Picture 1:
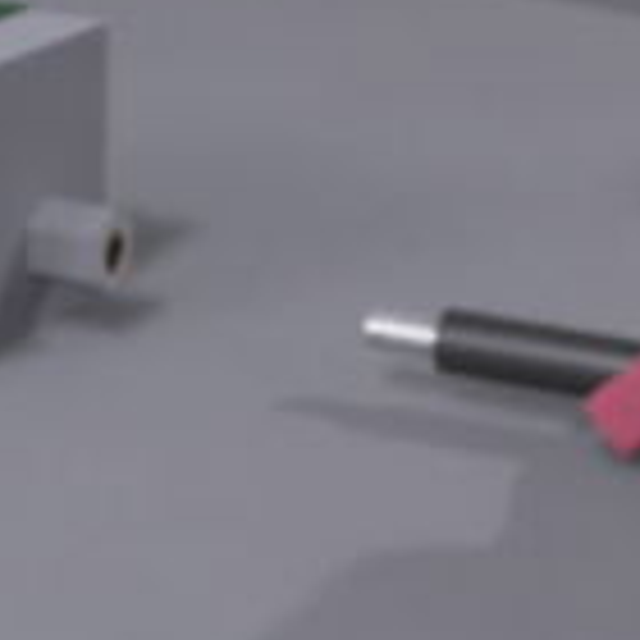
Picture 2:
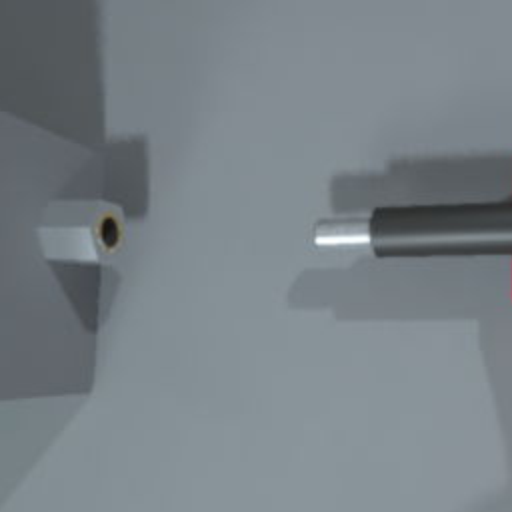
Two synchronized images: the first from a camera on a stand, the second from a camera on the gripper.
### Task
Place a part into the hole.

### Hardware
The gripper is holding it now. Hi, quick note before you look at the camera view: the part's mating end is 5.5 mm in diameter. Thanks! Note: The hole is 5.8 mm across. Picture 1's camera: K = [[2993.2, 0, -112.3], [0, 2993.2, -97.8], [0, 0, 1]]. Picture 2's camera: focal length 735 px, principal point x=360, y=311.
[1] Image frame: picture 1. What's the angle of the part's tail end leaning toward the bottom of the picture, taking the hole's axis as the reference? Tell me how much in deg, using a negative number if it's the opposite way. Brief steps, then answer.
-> Tip at x=367, y=326
30 mm back along its center line: x=583, y=364
If it were straight, that would be at x=581, y=365
The difference has a component of 0.9 px toward the top of the picture
At about 7.71 px/mm, that's 0.9 / 7.71 = 0.1 mm
Its tail end leans asin(0.1 / 30) = 0° that way
So: 0

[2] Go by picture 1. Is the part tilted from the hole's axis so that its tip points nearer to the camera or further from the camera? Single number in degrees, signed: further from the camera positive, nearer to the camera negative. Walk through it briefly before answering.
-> Tip at x=367, y=326
30 mm back along its center line: x=583, y=364
If it were straight, that would be at x=581, y=365
The difference has a component of 2.0 px further from the camera
At about 2.38 px/mm, that's 2.0 / 2.38 = 0.8 mm
Its tail end leans asin(0.8 / 30) = 2° that way, so its tip points nearer to the camera
So: -2

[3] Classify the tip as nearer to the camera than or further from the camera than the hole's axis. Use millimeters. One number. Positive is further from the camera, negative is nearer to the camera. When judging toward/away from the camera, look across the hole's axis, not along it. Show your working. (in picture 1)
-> Picture 1: tip at x=367, y=326, hole at x=113, y=251
Picture 2: tip at x=316, y=234, hole at x=109, y=232
Let g be the gap along the axis, d the offset away from picture 1's camera, and s the offset downward in picture 1
s ≈ 3.9 mm
In picture 1 it looks 35.5 mm out along the axis: 0.9 g + 0.45 d = 35.5
In picture 2 it looks 0.5 mm across the axis (down is positive): -0.88 d + 0.47 s = 0.5
Solving: g = 38.7 mm, d = 1.5 mm
So: 1.5

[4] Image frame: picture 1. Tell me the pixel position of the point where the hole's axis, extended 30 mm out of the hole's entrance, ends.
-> x=307, y=286

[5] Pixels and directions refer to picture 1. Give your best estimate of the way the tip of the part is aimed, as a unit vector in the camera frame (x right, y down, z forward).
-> [-0.86, -0.10, 0.50]

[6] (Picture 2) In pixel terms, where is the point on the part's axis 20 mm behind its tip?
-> x=428, y=230

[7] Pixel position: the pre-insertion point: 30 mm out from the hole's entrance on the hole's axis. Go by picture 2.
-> x=260, y=231

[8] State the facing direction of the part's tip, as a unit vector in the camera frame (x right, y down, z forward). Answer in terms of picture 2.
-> [-0.97, 0.00, 0.25]

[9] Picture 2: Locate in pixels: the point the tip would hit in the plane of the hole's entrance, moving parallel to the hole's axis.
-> x=123, y=234

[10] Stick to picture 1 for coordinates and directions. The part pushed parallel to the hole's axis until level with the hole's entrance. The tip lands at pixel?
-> x=113, y=280
